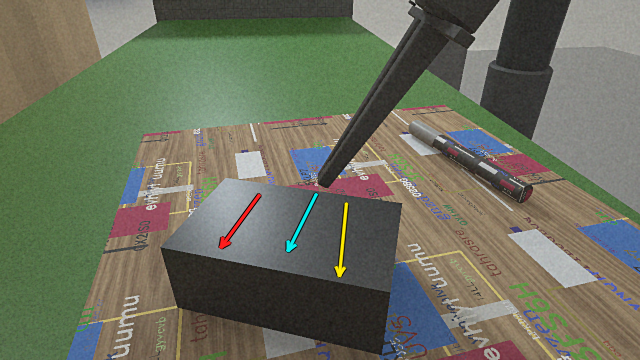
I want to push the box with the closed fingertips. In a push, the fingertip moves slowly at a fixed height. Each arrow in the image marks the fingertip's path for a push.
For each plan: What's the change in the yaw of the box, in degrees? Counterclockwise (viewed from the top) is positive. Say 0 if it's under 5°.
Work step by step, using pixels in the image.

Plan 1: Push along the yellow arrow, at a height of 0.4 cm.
Center of mass: (292, 254)
Path: (346, 203) to (339, 275)
Looking along the push, its line passes 2.6 cm left of the center of mass.
Pushing on the left turns it clockwise.
Answer: -24
